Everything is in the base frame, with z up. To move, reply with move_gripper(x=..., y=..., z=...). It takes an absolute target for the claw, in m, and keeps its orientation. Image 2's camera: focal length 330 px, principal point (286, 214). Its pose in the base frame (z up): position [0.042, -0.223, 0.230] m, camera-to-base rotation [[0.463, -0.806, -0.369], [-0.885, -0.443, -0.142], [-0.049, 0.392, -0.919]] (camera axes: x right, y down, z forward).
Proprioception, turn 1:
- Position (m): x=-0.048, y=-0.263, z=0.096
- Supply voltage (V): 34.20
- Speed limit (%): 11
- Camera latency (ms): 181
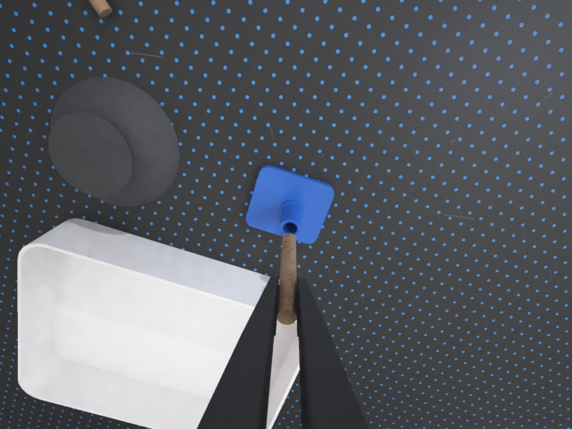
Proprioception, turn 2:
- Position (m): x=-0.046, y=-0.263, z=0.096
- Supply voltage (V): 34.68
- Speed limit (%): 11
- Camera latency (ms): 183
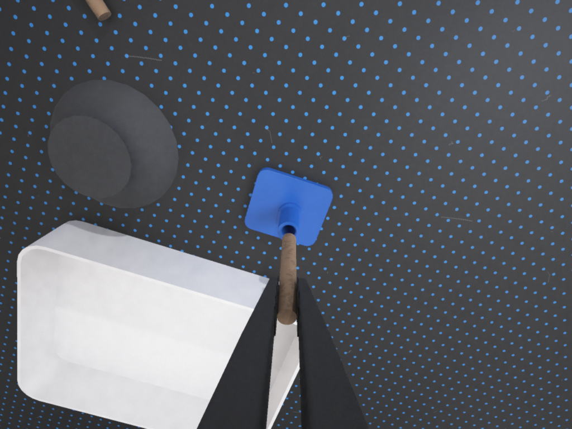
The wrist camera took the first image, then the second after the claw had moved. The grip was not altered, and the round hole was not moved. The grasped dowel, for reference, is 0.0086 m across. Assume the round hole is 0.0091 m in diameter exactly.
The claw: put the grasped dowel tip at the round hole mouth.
move_gripper(x=-0.046, y=-0.262, z=0.087)
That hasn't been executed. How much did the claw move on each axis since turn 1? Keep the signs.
x=0.002, y=0.000, z=0.000
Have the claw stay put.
move_gripper(x=-0.046, y=-0.263, z=0.096)
